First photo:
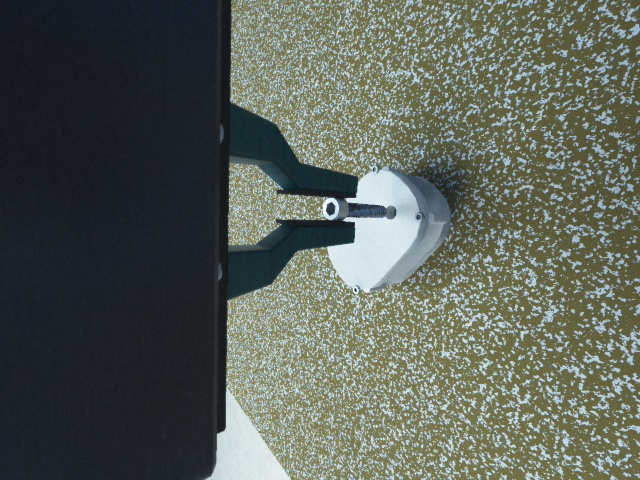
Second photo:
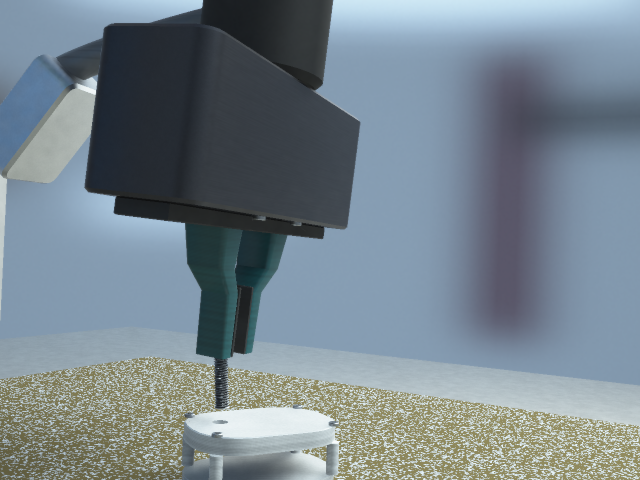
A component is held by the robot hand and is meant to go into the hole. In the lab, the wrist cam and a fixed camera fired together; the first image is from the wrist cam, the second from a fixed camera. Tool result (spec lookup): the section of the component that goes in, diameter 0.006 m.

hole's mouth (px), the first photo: [390, 212]
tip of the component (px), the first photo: [381, 212]
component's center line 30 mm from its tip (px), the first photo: [336, 209]
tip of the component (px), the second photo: [222, 408]
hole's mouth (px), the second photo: [220, 422]
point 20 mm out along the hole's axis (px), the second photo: [222, 372]
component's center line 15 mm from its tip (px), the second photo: [221, 370]
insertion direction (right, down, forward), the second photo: [-0.04, 1.00, -0.02]
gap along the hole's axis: 6 mm
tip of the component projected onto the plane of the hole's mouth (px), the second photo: [221, 422]
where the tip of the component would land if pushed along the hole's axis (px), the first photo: [389, 212]
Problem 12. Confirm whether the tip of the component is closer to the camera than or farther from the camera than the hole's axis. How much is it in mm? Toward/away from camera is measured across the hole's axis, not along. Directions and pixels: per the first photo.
farther, 1 mm
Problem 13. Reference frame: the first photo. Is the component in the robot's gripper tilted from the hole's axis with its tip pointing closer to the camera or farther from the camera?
farther
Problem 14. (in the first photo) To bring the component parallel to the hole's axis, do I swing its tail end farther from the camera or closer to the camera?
farther
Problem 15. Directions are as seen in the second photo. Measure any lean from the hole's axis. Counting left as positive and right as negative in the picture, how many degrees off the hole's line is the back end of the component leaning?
4°
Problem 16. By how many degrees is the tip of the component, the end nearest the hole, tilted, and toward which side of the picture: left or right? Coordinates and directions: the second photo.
4° to the right
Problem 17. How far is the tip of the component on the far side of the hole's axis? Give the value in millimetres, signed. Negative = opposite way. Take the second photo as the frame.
0
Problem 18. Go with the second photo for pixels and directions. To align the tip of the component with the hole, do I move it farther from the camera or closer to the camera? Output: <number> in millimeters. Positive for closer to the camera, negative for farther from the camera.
0
